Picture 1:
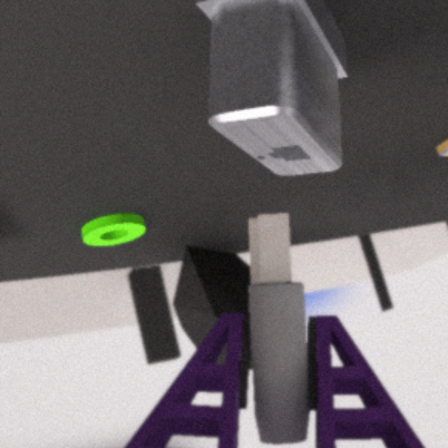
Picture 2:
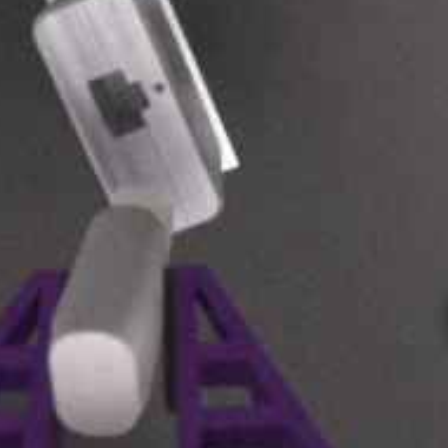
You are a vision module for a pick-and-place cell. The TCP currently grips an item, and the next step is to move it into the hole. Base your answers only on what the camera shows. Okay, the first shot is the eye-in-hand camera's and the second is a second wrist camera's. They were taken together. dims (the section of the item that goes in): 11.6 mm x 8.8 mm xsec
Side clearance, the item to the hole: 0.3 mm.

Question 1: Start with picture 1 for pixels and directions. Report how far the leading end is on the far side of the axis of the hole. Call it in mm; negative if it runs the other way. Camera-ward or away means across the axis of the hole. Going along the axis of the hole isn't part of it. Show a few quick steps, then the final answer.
Picture 1: leading end at (273, 218), hole at (292, 153)
Picture 2: leading end at (140, 217), hole at (116, 104)
Let g be the gap along the axis, d the offset away from picture 1's camera, and s the offset to the right in picture 1
s ≈ -4.7 mm
In picture 1 it looks 14.5 mm out along the axis: 0.95 g + 0.3 d + 0.01 s = 14.5
In picture 2 it looks 16.7 mm out along the axis: 0.31 g - 0.87 d + 0.38 s = 16.7
Solving: g = 19.8 mm, d = -14.2 mm
Final answer: -14.2
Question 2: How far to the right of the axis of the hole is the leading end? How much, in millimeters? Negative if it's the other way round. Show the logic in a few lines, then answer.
Leading end at (273, 218), hole at (292, 153)
Gap along the axis ≈ 19.7 mm
Pushed straight in, it lands at (272, 135)
Its miss has a component of 19.2 px left
Scale that way ≈ 4.06 px/mm
Offset = 19.2 / 4.06 = 4.7 mm
Final answer: -4.7
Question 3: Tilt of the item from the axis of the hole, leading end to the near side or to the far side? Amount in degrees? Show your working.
If it were straight, the item would be seen about 79° from end-on
It's seen about 79° from end-on
Its tail end leans 79 - 79 = 0°
Final answer: 0°
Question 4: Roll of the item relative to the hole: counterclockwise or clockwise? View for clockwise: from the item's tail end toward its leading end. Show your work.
Across its leading end, its midline runs from (253, 219) to (293, 217)
Matched to the hole, that would run from (255, 220) to (292, 216)
So it's rolled about 19° clockwise
Final answer: clockwise
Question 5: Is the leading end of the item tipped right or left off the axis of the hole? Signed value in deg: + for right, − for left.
-2
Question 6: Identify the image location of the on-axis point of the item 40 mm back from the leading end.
(281, 397)
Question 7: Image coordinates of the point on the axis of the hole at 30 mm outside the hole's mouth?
(294, 269)
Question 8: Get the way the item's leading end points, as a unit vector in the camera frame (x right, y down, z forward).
[-0.04, -0.97, 0.25]
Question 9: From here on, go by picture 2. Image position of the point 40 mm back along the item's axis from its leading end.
(105, 345)
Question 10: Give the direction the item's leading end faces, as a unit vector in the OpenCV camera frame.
[0.14, -0.25, 0.96]
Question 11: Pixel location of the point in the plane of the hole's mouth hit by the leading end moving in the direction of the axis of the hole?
(148, 174)
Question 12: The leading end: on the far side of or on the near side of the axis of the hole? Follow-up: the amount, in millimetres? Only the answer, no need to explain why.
far side, 12.1 mm
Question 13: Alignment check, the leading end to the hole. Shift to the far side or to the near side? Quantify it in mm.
near side, 12.1 mm
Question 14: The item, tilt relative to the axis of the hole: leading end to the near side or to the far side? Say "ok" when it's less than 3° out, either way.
ok
